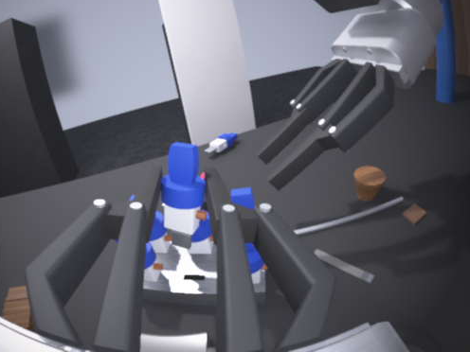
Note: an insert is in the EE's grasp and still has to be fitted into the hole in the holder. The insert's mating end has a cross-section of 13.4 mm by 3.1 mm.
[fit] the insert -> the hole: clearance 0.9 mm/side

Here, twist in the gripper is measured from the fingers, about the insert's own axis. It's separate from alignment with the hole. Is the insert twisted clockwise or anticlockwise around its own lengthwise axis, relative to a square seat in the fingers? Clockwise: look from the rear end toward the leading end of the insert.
Clockwise
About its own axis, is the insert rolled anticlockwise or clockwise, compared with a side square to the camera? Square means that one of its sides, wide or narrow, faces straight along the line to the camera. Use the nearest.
Clockwise
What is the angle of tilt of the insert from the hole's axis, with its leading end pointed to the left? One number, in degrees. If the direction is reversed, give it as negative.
15
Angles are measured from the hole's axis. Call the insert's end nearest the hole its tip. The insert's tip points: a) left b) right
a
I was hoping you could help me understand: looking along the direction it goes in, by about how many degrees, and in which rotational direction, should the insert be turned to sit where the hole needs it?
12° counterclockwise
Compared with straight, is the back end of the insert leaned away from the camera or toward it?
Away from the camera
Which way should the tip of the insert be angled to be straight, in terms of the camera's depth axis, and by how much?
Away from the camera, 4°
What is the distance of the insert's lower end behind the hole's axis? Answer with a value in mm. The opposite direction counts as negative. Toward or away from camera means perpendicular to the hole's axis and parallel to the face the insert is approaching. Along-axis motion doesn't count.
10.3
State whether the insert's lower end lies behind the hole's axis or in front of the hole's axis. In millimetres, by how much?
Behind, 10.3 mm
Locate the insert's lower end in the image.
(181, 245)
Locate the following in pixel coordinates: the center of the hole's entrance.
(194, 277)
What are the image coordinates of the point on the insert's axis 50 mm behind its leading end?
(183, 180)
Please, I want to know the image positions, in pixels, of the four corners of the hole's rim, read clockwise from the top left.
(184, 274), (205, 274), (204, 280), (183, 279)
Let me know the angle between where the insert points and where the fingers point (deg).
90°
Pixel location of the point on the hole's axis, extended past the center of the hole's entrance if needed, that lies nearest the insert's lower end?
(186, 255)
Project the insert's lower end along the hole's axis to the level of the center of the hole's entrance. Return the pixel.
(189, 267)
